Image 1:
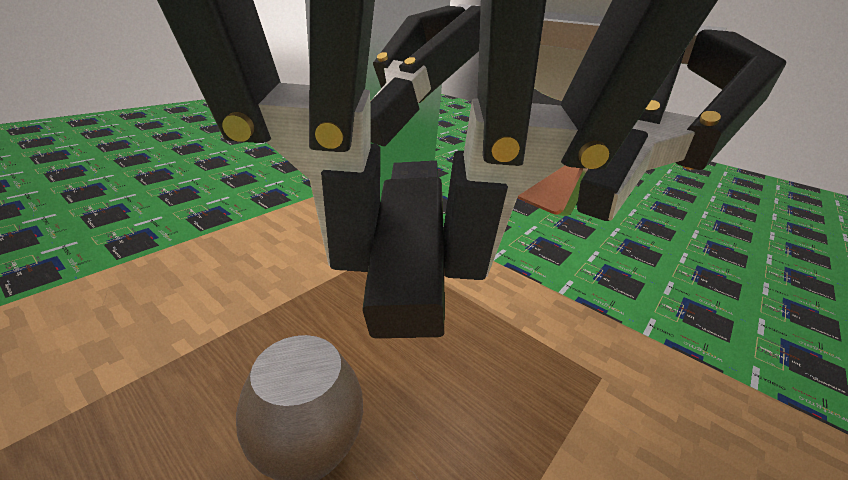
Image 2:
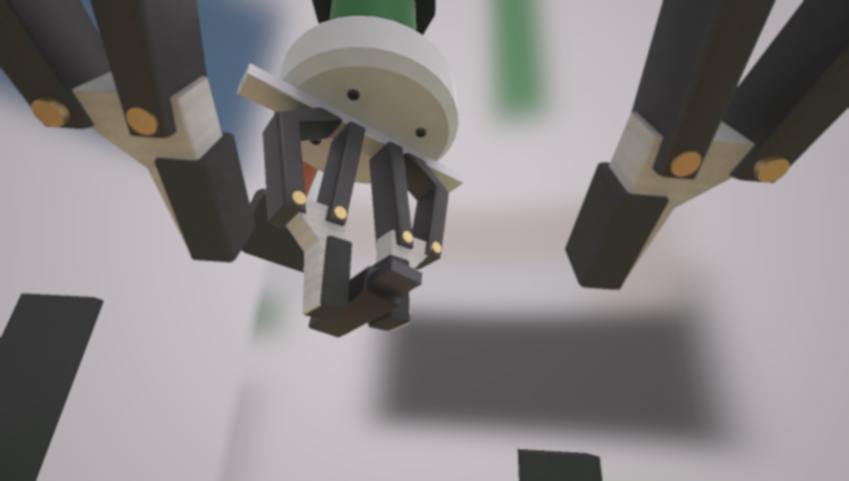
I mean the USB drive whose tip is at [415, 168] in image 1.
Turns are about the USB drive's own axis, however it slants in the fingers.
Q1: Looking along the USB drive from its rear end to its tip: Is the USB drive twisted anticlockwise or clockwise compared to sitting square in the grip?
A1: anticlockwise
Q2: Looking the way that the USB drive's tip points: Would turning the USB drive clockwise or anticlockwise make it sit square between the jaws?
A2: clockwise
